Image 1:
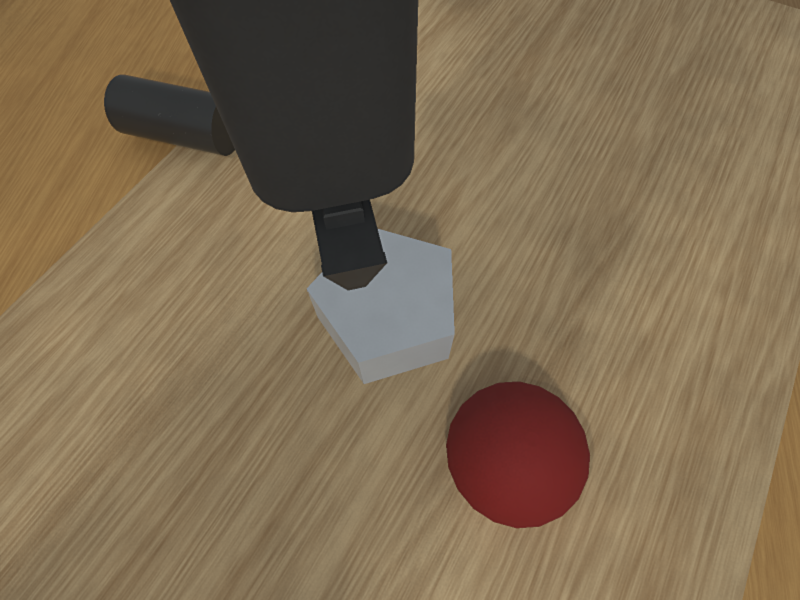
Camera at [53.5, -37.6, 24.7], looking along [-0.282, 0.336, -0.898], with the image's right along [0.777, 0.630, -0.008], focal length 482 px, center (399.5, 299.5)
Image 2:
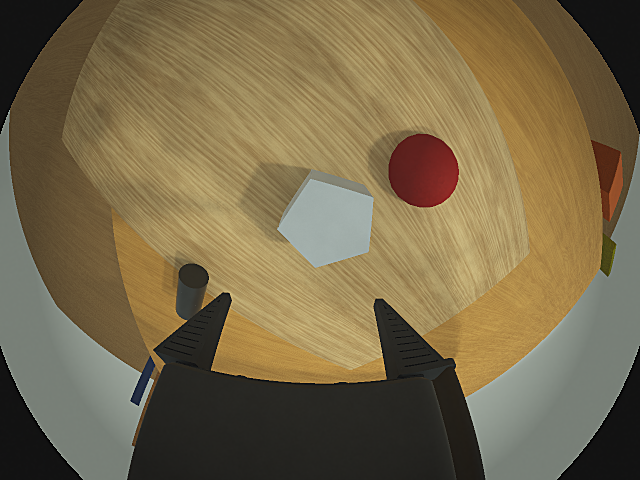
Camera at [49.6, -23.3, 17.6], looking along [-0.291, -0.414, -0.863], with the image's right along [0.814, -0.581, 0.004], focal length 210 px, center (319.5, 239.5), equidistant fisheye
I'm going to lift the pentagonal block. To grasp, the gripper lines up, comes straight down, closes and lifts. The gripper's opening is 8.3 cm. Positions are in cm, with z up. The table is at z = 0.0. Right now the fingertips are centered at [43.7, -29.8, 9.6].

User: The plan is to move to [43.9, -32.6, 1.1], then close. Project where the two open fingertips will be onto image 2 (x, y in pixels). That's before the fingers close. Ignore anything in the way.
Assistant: [283, 249] and [369, 251]

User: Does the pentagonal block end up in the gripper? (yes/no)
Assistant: no
